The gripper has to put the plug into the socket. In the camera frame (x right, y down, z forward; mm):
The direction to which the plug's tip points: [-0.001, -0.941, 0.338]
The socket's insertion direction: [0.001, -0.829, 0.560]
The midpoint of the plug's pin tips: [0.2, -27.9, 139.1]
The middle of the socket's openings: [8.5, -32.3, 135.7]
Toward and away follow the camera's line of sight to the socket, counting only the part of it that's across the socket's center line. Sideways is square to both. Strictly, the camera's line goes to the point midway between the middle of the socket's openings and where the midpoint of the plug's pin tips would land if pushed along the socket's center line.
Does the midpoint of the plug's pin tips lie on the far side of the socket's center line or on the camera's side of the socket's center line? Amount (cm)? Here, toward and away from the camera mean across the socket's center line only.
far side, 0.49 cm

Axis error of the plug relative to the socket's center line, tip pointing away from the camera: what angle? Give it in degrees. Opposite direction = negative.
-14

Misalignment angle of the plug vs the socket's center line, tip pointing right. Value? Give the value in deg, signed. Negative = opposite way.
0

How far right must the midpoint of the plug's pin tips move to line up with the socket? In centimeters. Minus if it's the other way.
0.85
